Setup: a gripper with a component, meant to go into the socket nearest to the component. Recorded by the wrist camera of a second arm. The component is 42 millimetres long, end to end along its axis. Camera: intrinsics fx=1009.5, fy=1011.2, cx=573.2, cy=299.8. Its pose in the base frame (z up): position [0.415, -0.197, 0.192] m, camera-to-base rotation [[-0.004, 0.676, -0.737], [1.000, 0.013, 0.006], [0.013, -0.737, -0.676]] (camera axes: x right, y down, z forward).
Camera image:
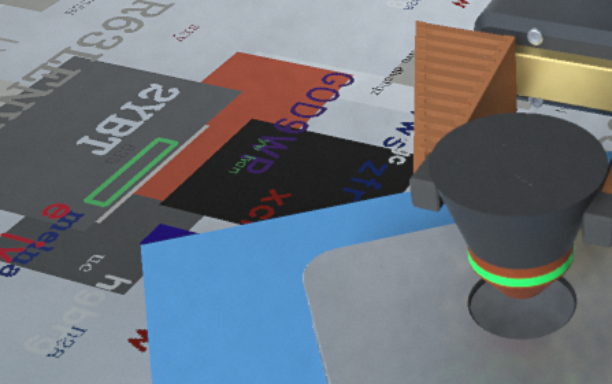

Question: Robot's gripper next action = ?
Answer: It's lined up and straight, so guide it straight in.
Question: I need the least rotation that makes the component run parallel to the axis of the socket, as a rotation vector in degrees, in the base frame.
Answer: [0, 0, 0]
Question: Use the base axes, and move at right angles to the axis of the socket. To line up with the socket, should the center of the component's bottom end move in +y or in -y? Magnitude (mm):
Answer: 0.0 mm
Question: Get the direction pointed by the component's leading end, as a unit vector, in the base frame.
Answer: [0.00, 0.00, -1.00]
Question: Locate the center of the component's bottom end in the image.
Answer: (521, 283)
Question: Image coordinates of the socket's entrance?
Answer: (522, 300)
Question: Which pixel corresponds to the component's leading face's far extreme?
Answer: (521, 267)
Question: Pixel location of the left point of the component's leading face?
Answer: (498, 283)
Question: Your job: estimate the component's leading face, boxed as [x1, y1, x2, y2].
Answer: [498, 267, 545, 299]
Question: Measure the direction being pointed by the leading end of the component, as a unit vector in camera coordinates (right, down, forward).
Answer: [-0.01, 0.74, 0.68]
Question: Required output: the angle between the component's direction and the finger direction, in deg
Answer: 90°
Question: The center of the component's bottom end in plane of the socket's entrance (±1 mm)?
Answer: No
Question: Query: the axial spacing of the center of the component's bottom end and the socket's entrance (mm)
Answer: 6.9 mm
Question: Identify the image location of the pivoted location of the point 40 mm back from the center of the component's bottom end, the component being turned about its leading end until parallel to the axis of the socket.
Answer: (518, 166)
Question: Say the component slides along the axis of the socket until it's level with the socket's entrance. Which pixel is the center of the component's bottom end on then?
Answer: (522, 301)
